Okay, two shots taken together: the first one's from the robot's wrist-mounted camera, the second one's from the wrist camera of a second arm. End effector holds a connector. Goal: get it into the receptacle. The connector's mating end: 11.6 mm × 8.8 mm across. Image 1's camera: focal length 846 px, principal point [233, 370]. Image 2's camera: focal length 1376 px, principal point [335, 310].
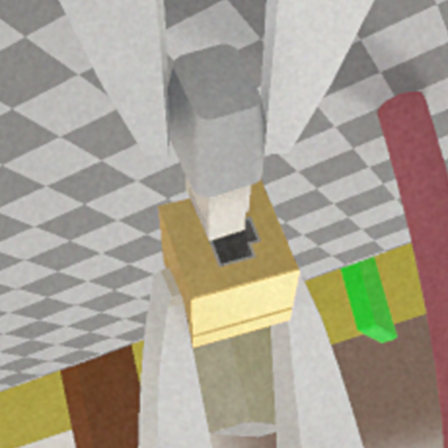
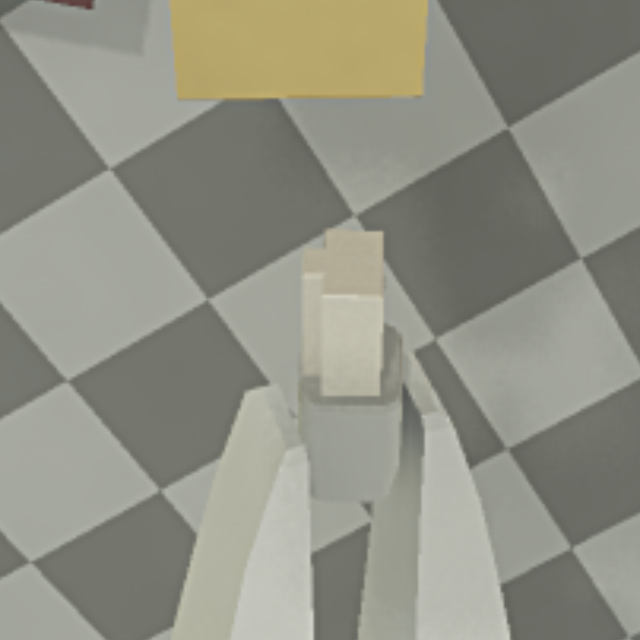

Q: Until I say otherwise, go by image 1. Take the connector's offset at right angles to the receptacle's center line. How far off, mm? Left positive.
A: 2.7 mm
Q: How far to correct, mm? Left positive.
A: -2.7 mm
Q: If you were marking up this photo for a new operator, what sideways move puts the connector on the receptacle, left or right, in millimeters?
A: Right, 2.7 mm
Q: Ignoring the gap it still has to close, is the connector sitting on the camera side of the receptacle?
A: Yes
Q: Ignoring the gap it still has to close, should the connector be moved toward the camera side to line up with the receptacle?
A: No
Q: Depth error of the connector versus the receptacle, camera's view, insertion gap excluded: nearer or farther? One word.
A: nearer
